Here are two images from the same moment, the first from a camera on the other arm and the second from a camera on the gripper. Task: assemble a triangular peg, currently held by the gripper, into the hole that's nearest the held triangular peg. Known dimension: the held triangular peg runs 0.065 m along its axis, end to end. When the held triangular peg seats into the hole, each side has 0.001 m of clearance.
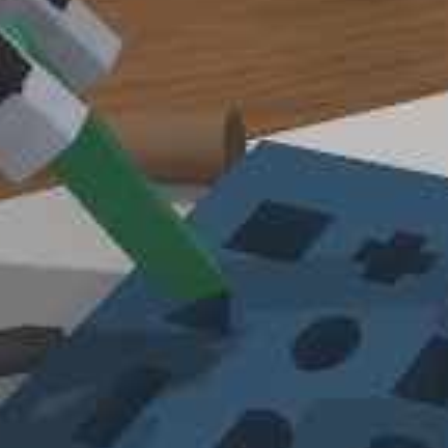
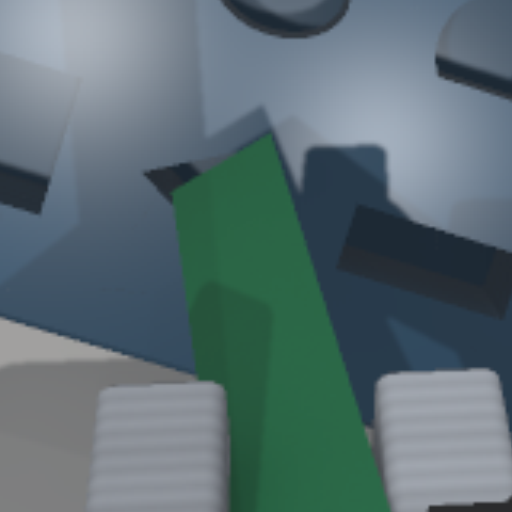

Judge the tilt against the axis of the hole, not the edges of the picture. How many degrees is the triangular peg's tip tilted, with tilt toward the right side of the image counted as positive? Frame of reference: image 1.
21°

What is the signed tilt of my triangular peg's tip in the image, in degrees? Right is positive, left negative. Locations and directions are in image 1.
21°

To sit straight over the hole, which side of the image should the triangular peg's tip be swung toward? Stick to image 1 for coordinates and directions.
Left

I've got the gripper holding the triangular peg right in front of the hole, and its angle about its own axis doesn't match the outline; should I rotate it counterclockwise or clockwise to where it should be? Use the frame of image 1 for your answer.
Rotate it 20° clockwise.

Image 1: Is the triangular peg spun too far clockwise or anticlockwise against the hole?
anticlockwise

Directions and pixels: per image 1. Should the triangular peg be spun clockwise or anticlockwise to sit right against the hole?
clockwise

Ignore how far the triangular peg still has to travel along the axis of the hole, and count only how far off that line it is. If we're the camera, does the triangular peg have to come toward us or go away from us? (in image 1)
away from us

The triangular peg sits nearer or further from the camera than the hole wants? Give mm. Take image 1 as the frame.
Nearer, 5 mm.

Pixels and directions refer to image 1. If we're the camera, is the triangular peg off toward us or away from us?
toward us

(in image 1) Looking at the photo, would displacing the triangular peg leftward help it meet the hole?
Yes
